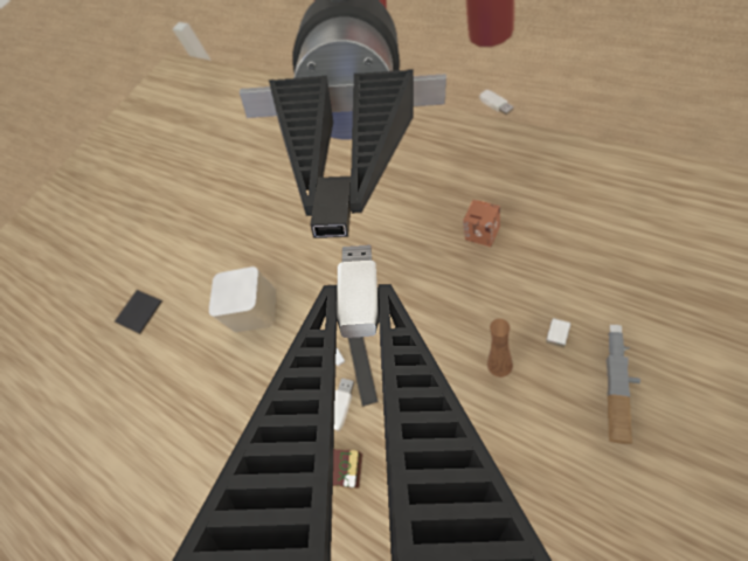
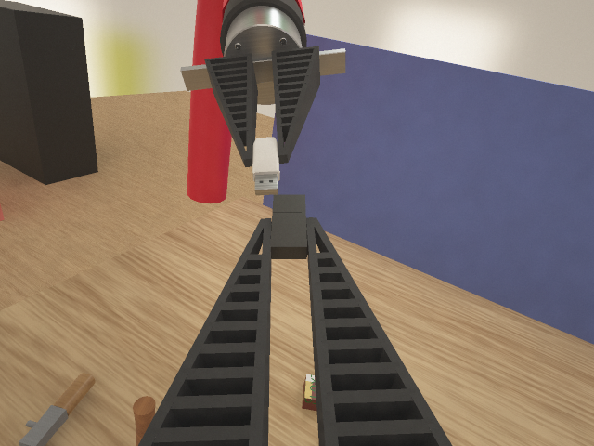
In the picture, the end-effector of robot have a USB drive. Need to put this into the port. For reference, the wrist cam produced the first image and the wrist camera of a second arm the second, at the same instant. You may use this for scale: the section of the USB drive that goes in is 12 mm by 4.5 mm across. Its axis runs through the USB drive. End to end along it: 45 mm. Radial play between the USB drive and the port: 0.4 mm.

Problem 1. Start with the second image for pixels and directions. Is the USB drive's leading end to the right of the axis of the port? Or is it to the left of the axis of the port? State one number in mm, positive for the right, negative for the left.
-11.9
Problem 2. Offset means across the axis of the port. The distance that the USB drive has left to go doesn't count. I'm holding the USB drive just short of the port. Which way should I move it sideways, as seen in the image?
Right.
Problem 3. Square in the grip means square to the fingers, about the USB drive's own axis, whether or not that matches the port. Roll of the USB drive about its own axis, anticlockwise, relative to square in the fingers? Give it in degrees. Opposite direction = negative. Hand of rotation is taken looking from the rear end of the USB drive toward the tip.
4.2
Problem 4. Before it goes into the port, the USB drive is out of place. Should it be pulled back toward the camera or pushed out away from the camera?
Pulled back
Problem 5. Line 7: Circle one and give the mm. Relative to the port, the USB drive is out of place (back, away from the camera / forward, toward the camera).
Back, away from the camera, 3.2 mm
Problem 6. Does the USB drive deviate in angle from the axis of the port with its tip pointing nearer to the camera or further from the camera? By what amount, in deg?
Further, 4.2 deg
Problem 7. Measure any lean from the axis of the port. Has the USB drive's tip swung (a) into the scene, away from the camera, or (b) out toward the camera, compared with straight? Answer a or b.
a
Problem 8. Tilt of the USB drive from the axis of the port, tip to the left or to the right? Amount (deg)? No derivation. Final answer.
Right, 3.7 deg
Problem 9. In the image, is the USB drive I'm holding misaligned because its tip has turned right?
Yes
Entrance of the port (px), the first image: (329, 230)
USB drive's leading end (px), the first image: (357, 249)
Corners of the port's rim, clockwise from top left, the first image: (313, 226), (343, 225), (345, 234), (315, 236)
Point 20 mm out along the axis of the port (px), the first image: (325, 263)
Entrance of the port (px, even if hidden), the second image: (289, 201)
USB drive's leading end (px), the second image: (266, 192)
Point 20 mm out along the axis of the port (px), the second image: (289, 177)
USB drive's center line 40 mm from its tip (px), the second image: (265, 146)
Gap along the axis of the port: 10.1 mm
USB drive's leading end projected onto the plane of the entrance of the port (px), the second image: (265, 204)
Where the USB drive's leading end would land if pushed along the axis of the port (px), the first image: (358, 233)
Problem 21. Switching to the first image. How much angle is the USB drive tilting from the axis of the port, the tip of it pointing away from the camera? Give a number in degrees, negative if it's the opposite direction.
5.0
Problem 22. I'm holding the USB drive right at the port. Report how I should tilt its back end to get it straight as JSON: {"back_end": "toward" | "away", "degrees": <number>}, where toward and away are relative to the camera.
{"back_end": "away", "degrees": 5.0}
